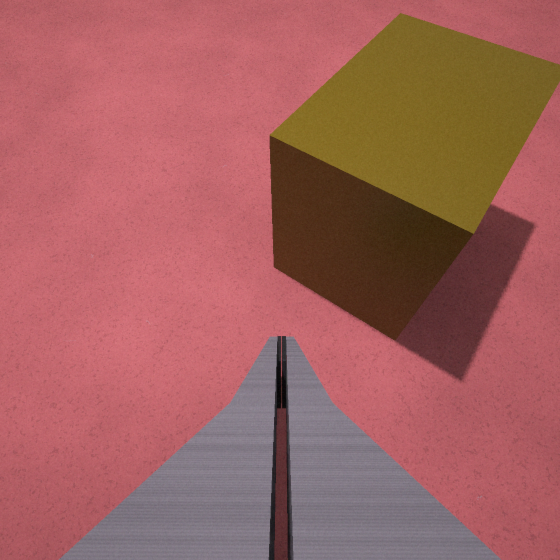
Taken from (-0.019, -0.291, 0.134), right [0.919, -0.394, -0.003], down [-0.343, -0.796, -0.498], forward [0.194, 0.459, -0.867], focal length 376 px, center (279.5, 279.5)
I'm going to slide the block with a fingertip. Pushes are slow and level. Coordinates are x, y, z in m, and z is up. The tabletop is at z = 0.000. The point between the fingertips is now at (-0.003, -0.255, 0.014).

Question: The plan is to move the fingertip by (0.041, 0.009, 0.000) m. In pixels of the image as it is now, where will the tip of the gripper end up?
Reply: (376, 291)

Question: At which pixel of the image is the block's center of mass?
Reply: (397, 182)

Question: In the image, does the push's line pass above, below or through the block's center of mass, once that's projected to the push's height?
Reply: Below it

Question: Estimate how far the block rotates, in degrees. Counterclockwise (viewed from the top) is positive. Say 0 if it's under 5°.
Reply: 9
